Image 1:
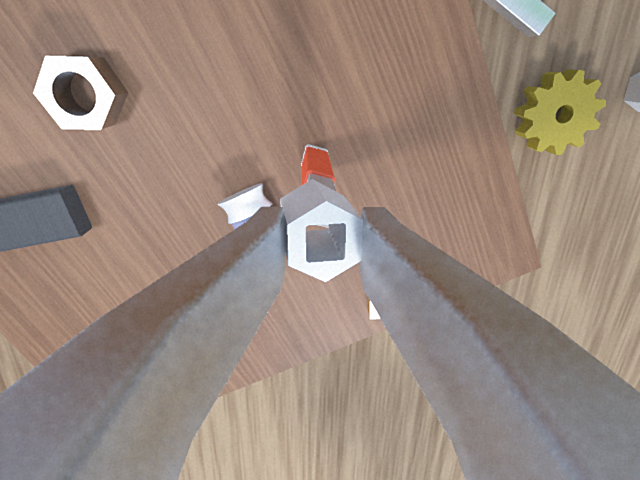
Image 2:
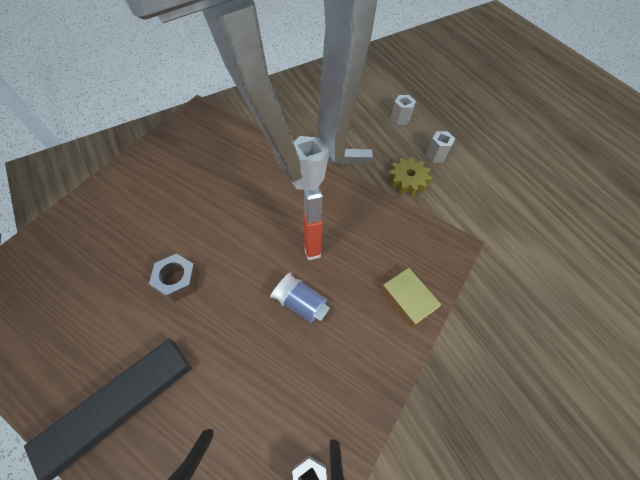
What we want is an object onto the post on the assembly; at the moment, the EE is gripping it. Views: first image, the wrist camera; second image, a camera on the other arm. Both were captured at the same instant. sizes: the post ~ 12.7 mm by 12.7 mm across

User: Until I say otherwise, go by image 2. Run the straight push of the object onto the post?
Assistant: No. Tilt the object's rear end 6° left and 5° towards the camera, pivoting on its leading end. Roll it 16° clockwise, as seen from its rear end. Move the object 5.6 mm right and 1.7 mm towards the camera. Then push it straight on.
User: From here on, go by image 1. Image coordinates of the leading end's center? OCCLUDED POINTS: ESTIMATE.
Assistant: x=312, y=214
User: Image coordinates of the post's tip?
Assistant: x=321, y=213
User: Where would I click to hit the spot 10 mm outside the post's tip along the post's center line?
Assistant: x=322, y=222
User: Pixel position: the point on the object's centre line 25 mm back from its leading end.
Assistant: x=323, y=239
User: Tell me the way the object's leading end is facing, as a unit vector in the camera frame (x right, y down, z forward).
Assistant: [-0.17, -0.38, 0.91]
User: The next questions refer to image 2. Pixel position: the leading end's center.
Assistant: x=305, y=178
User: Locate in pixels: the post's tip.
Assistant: x=313, y=190
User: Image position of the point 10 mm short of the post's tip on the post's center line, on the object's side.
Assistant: x=313, y=182
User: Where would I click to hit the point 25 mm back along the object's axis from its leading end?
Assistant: x=309, y=152
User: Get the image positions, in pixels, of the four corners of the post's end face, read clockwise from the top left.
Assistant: x=305, y=186, x=317, y=184, x=321, y=194, x=308, y=196
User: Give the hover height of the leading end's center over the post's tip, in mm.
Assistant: 12.7 mm
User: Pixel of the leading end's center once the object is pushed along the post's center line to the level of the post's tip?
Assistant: x=306, y=188
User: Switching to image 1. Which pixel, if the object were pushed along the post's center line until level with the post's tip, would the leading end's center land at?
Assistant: x=311, y=203
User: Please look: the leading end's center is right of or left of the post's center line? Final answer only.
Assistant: Left
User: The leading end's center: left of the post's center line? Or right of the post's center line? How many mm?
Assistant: Left, 3.6 mm
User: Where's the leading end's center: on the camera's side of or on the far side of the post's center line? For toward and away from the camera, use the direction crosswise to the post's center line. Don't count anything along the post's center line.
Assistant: Camera's side
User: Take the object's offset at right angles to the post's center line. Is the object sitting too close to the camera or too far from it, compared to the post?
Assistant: Too close
